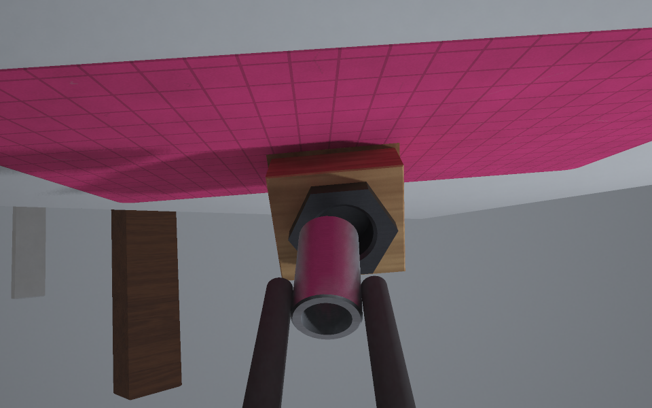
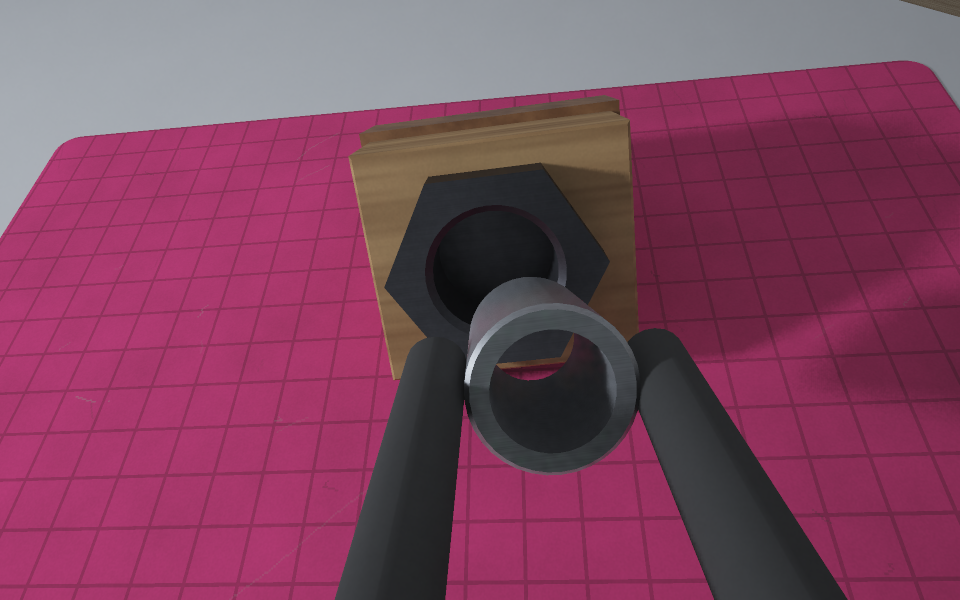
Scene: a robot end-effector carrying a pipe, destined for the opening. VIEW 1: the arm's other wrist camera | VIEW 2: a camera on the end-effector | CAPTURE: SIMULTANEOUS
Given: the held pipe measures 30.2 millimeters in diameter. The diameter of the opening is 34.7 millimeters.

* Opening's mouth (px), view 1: [343, 235]
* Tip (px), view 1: [328, 238]
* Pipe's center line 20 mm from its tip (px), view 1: [327, 268]
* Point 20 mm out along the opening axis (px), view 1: [344, 254]
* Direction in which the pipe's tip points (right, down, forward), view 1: [0.02, -0.62, 0.78]
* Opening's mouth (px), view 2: [495, 274]
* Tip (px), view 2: [530, 337]
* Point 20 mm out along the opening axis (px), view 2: [495, 301]
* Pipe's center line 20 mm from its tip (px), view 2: [537, 355]
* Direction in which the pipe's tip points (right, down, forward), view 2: [0.00, -0.13, 0.99]
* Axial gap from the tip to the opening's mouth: 0.0206 m
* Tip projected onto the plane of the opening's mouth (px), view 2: [526, 306]
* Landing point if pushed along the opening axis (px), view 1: [328, 220]
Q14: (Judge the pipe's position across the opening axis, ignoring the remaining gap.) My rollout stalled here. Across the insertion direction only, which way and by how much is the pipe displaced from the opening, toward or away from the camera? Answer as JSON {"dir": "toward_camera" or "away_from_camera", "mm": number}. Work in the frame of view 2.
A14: {"dir": "away_from_camera", "mm": 9.9}
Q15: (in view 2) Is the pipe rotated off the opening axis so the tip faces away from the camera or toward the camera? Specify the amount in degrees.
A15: 14 degrees away
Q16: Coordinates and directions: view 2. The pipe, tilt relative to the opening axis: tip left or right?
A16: Left
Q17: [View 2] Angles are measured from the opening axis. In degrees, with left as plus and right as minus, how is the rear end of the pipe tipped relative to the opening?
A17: -2°
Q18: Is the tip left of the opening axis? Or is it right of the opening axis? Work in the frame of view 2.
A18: Right
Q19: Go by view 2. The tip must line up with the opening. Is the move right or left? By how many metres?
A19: 0.0080 m left
